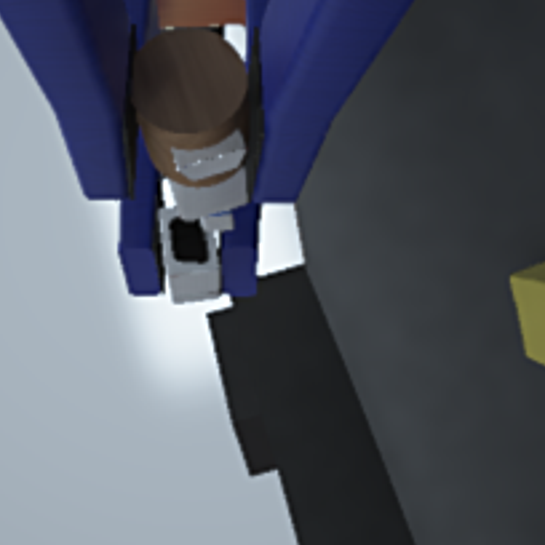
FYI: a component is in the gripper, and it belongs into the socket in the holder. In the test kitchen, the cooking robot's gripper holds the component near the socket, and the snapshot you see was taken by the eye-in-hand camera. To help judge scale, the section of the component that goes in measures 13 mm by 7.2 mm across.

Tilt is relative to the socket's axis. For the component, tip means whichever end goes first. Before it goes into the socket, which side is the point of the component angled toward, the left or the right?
It's angled toward the right.
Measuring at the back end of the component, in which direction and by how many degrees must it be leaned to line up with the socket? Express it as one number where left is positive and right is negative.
-4°
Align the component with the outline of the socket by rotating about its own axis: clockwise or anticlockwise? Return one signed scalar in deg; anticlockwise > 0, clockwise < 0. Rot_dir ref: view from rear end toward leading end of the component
-9
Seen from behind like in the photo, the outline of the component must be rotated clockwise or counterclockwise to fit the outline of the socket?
clockwise
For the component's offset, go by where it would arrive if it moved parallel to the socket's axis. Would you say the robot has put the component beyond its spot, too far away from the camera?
Yes
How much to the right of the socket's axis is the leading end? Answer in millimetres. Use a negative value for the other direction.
6.6
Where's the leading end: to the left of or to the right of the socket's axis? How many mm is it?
right, 6.6 mm
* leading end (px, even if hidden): (213, 210)
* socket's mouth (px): (188, 238)
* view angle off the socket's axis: 24 degrees
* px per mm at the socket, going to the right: 3.9
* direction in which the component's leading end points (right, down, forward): [0.11, 0.42, 0.90]
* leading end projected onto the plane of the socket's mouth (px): (213, 231)
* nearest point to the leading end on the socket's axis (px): (186, 217)
